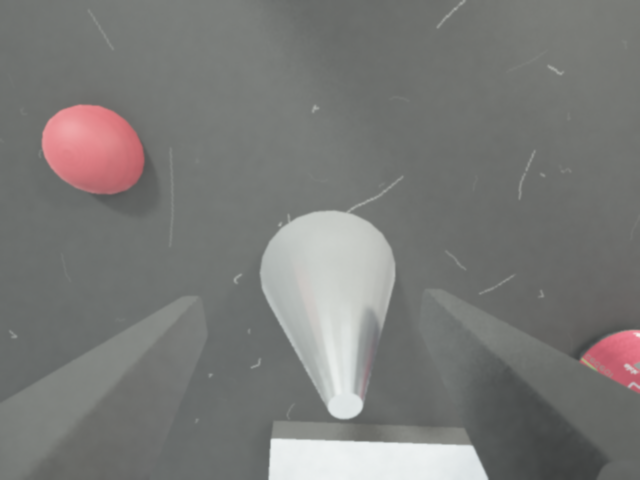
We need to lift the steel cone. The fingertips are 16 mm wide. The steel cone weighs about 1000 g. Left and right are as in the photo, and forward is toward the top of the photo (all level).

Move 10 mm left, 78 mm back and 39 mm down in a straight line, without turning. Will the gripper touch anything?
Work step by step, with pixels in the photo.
Path of the gripper's tip: (313, 312) to (295, 395)
Height above the table: 61 mm to 22 mm
Nothing is in the way.
Answer: No.
